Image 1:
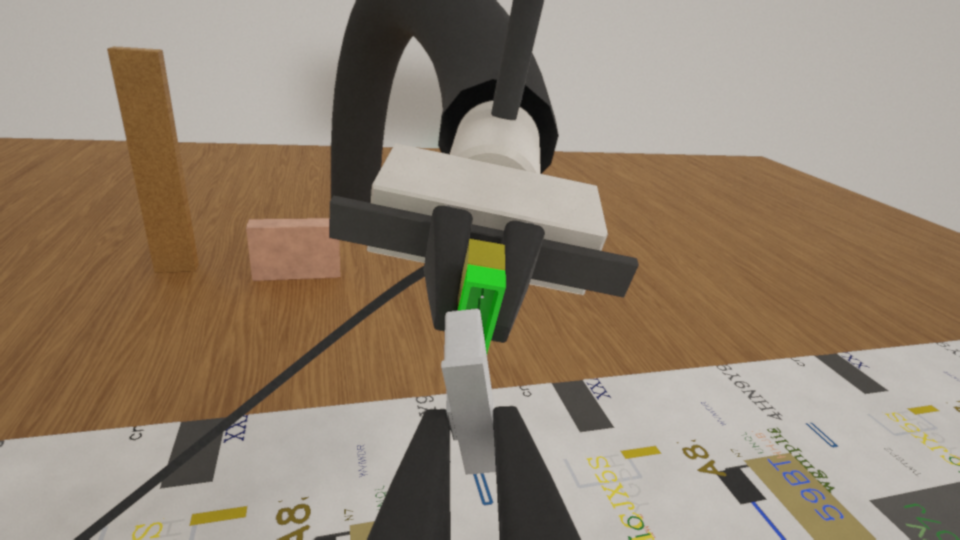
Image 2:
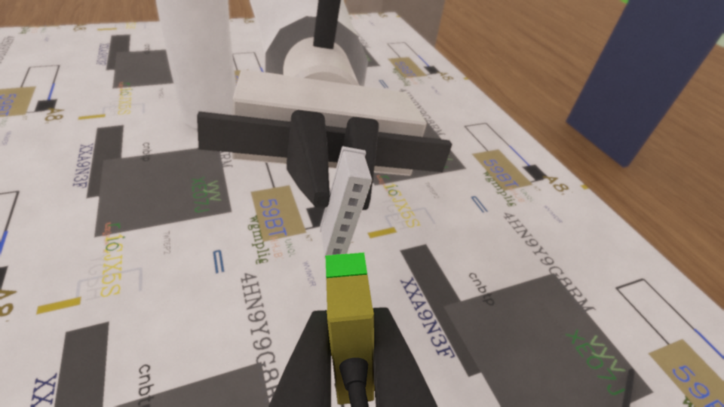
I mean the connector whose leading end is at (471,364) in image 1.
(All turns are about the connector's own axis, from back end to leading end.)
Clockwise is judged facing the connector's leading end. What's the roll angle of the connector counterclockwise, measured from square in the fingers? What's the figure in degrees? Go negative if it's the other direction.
-5
